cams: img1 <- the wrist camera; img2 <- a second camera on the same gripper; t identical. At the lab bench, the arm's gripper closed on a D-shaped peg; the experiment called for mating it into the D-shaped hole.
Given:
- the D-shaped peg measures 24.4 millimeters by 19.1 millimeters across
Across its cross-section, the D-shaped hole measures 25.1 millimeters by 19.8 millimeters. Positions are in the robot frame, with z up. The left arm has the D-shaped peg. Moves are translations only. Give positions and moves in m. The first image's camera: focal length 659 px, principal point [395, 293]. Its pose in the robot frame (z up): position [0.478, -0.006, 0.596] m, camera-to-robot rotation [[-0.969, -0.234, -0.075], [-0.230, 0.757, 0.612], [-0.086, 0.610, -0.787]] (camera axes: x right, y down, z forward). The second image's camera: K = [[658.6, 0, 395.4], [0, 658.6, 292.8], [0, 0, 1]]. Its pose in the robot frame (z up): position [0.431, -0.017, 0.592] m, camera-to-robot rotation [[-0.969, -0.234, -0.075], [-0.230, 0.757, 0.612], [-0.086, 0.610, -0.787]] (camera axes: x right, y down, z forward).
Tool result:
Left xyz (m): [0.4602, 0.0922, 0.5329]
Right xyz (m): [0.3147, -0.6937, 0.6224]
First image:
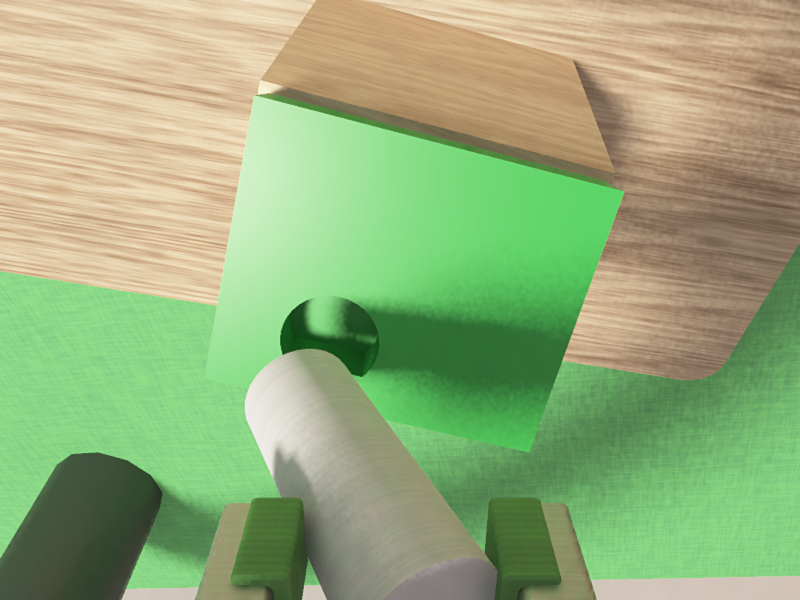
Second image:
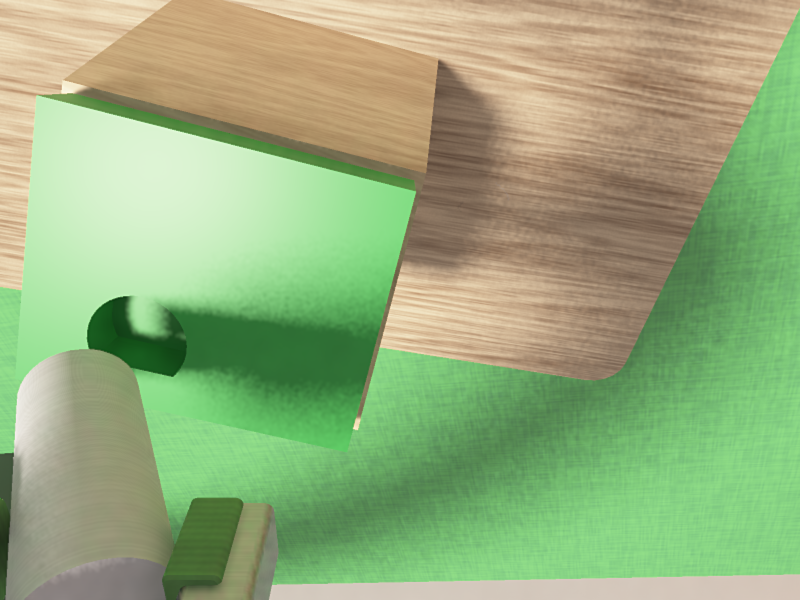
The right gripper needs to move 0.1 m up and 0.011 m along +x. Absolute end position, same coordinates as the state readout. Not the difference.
[0.3257, -0.6937, 0.7224]
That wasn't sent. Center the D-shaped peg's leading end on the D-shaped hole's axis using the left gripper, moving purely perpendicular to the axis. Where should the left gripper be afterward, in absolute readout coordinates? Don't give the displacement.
[0.4567, 0.0877, 0.5313]
